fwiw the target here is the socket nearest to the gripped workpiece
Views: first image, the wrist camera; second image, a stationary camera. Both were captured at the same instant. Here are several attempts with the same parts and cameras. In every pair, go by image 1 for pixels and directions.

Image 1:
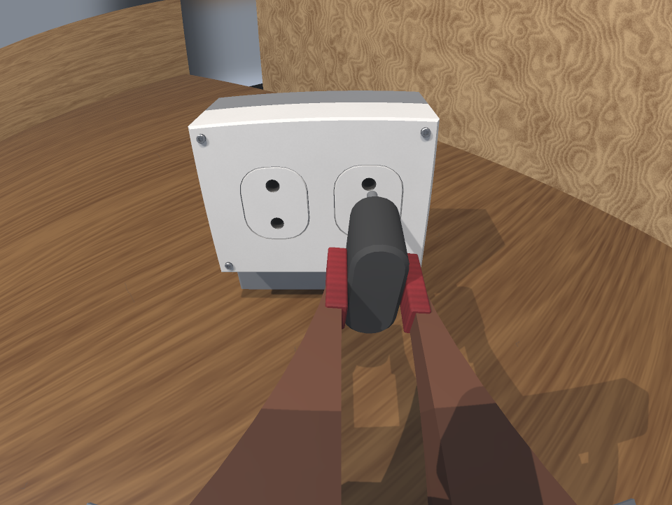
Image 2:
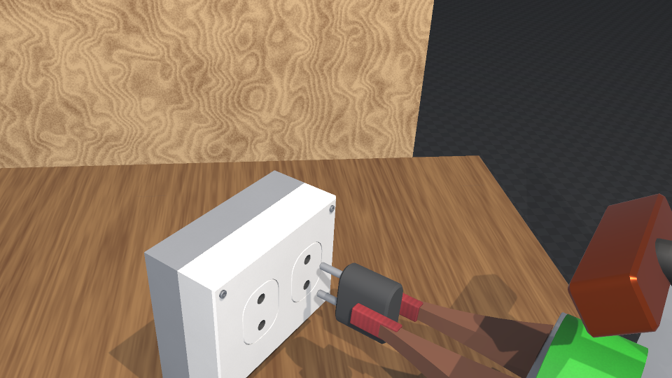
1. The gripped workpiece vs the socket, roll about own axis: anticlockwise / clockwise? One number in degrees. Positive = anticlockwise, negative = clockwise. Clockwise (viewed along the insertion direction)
-6.2

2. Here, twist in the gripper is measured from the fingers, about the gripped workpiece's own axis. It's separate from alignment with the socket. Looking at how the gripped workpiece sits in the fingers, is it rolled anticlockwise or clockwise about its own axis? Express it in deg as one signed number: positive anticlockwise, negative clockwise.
0.0
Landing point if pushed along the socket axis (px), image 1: (367, 203)

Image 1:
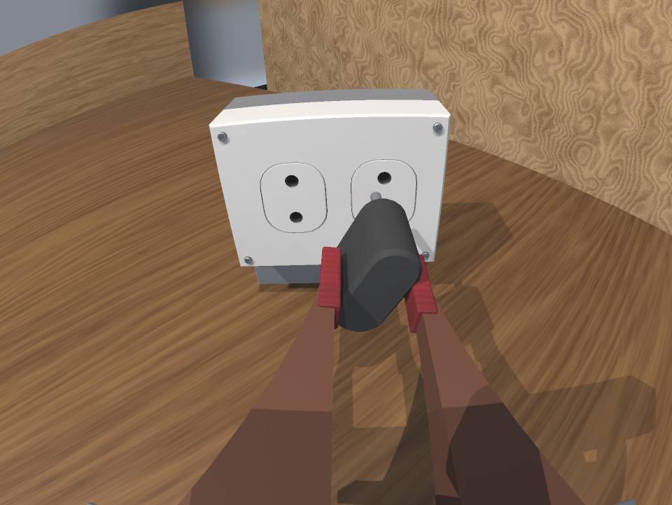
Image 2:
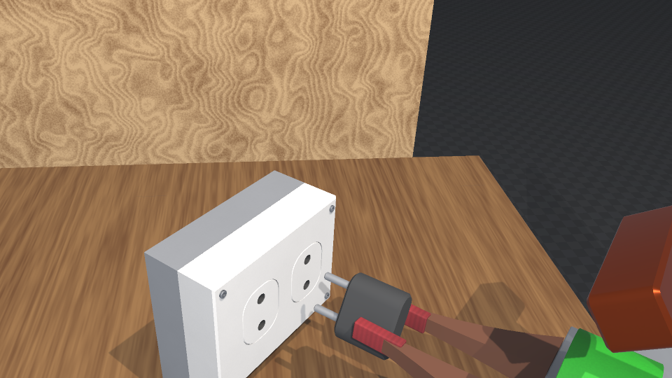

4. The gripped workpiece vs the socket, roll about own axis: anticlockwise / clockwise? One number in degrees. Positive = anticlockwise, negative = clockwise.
-30.1

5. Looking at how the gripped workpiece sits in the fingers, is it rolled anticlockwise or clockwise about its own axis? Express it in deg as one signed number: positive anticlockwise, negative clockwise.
-22.5
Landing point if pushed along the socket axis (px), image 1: (362, 194)
